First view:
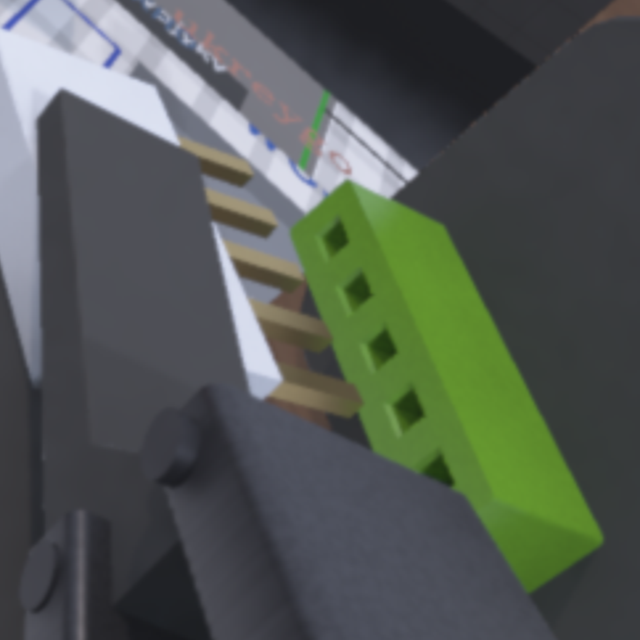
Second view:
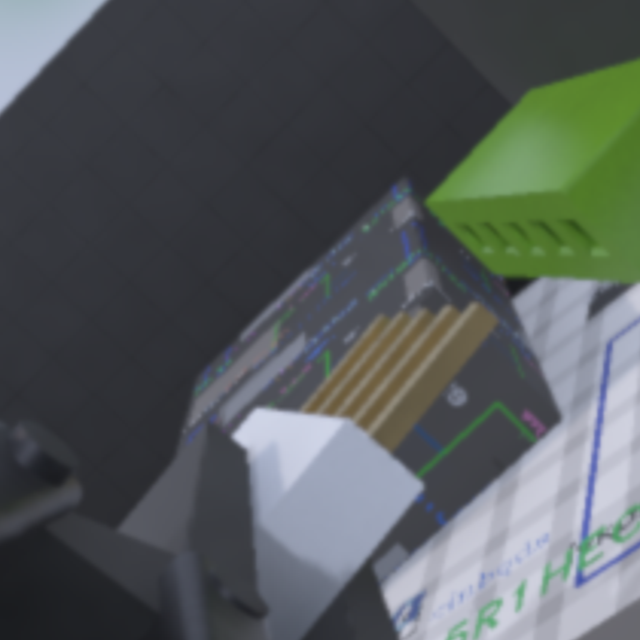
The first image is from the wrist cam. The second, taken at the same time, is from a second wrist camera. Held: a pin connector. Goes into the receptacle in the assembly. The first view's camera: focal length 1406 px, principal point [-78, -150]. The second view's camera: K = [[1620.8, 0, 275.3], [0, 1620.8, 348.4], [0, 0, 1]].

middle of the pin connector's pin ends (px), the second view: [432, 317]
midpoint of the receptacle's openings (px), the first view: [378, 347]
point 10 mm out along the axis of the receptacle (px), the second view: [452, 313]
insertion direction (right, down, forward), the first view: [0.82, 0.44, 0.37]
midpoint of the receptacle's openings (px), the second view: [523, 238]
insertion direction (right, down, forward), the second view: [0.68, -0.73, 0.07]
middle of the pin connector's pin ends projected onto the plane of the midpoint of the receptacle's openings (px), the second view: [506, 239]
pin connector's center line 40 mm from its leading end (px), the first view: [10, 187]
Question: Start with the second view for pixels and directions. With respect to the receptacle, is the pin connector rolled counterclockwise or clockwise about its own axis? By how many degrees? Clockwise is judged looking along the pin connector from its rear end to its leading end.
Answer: counterclockwise, 2°
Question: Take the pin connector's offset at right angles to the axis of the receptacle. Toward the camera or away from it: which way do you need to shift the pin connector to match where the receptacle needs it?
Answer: Toward
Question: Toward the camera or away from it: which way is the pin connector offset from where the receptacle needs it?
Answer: Away
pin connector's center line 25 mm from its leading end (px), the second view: [272, 512]
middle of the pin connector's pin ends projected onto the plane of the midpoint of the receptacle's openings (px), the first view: [360, 308]
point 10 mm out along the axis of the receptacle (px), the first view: [315, 320]
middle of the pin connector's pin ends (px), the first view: [294, 278]
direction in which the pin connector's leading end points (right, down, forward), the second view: [0.64, -0.76, 0.14]
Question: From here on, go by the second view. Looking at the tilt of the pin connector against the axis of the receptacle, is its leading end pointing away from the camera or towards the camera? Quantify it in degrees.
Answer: away, 4°
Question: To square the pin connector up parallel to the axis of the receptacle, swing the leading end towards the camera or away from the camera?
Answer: towards
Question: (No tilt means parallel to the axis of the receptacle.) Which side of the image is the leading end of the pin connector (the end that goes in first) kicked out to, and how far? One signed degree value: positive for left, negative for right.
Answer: 3°
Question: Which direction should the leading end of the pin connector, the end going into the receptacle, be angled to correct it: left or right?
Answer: right
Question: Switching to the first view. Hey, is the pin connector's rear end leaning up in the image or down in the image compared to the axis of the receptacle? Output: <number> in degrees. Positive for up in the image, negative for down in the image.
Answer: -5
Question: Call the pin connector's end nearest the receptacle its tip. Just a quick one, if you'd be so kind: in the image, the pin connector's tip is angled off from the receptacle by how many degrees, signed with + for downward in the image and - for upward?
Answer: -5°
